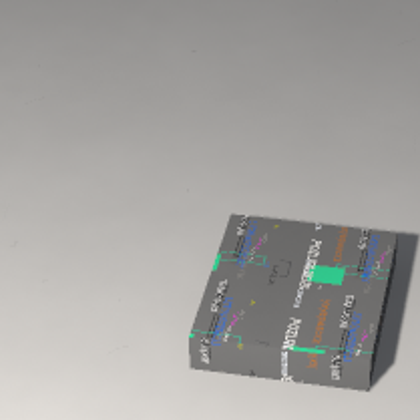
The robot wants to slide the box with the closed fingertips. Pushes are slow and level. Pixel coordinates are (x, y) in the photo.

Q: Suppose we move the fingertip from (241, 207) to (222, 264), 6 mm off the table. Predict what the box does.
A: It slides, and turns counterclockwise by about 20° (seen from above).
